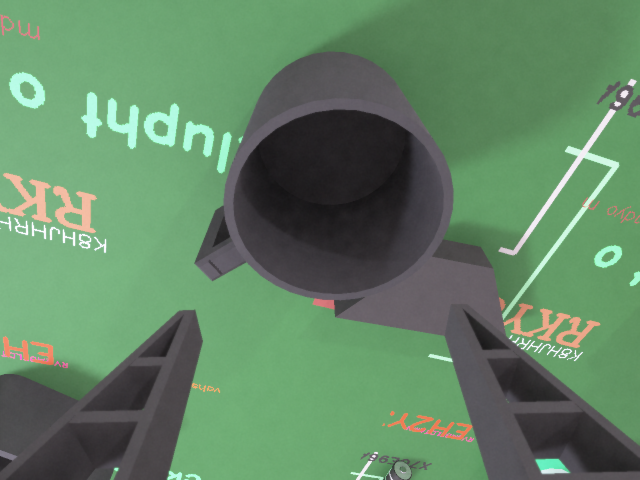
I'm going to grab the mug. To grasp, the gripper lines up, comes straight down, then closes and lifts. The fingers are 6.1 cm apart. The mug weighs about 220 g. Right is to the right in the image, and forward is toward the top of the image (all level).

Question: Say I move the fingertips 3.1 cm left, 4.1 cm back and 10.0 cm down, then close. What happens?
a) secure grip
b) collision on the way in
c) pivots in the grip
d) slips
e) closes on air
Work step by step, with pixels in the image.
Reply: Open fingertips: (194, 241) and (318, 238)
Their height above the table: 4.1 cm
Way in: a finger hits the mug at (327, 298).
Answer: b

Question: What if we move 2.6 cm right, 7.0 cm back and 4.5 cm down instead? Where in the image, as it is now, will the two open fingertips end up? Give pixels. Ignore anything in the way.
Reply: (309, 366) and (452, 363)

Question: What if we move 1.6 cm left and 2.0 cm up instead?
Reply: (96, 398) and (393, 391)

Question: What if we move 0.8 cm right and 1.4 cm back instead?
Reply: (239, 365) and (470, 360)

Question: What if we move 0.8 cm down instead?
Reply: (205, 305) and (440, 299)
